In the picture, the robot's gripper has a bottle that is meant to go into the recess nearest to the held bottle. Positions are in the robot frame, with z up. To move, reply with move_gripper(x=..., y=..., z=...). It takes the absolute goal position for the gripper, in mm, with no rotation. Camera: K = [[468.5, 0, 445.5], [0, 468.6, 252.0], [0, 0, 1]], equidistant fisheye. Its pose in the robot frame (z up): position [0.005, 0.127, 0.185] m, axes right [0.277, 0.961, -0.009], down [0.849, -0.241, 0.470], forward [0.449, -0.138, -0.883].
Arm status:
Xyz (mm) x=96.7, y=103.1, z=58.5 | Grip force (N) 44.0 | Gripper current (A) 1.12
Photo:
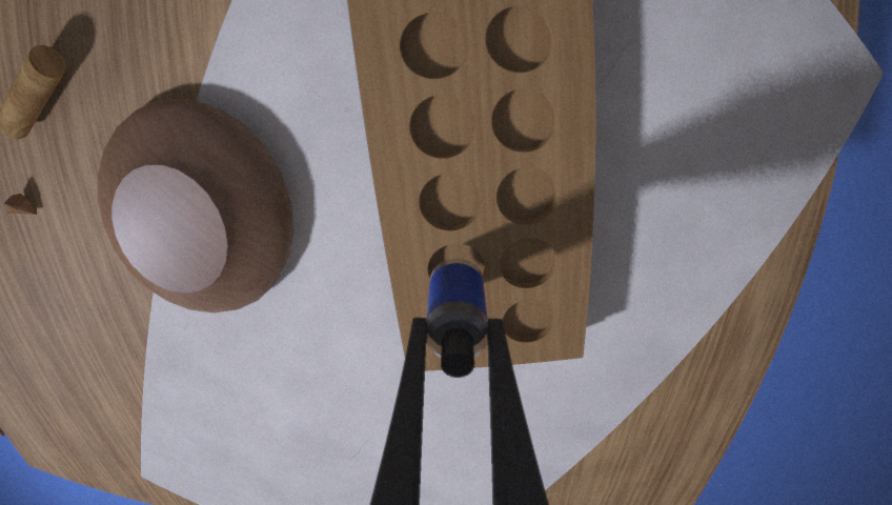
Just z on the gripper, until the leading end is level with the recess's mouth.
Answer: move_gripper(x=96.7, y=103.1, z=52.2)

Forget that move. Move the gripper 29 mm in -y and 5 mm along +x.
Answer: move_gripper(x=101.7, y=74.1, z=58.5)
